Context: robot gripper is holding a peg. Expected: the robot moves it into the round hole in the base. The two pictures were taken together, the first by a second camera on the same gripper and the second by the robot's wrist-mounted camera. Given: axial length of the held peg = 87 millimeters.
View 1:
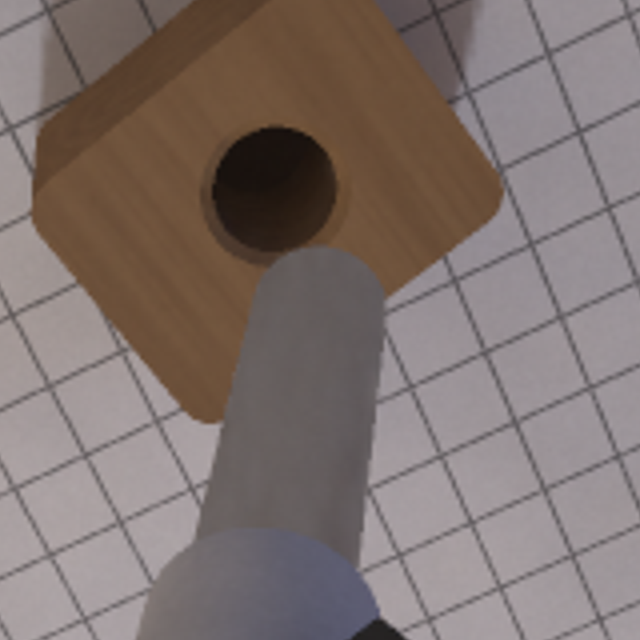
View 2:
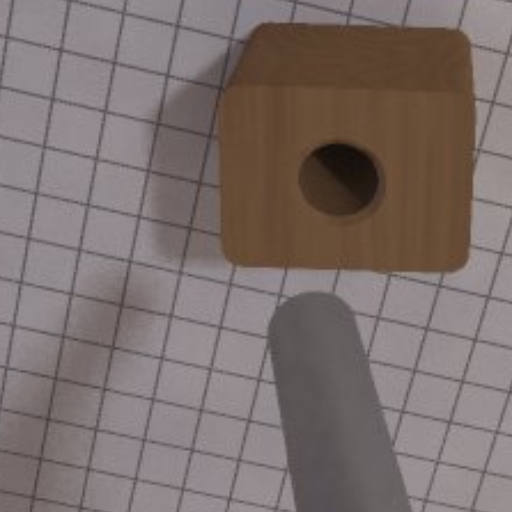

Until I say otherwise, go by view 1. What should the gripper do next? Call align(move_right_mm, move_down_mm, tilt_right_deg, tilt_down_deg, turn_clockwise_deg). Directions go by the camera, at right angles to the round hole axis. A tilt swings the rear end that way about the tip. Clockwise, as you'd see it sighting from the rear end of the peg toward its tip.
align(0.0, 0.2, 10, -8, 0)
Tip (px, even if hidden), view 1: (320, 302)
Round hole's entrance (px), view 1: (276, 192)
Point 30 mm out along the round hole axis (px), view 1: (305, 264)
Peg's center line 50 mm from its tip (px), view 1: (267, 599)
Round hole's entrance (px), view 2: (337, 183)
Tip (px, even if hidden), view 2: (310, 324)
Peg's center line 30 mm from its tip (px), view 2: (344, 469)
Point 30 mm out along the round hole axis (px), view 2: (320, 272)
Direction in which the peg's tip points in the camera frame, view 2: [-0.21, -0.32, 0.92]
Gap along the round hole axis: 43.6 mm
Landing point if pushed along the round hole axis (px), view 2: (337, 184)
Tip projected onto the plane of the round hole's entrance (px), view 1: (275, 191)
